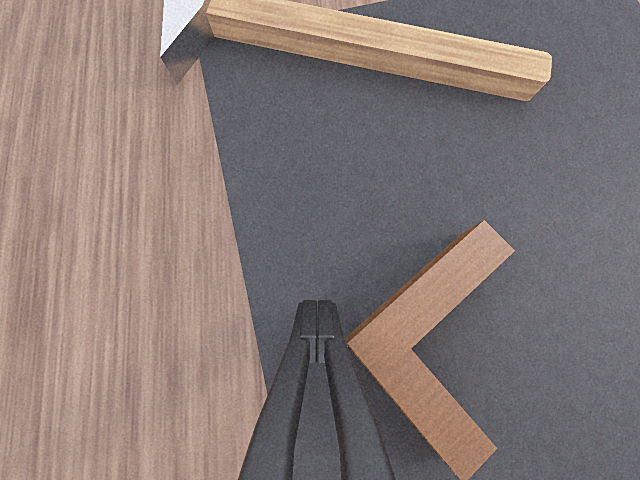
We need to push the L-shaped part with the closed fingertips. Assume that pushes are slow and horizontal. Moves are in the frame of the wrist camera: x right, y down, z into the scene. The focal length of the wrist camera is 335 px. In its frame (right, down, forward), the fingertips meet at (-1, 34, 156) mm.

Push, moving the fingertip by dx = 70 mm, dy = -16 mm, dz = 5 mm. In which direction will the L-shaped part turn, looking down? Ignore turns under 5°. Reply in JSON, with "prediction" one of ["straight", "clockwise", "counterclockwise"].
{"prediction": "clockwise"}
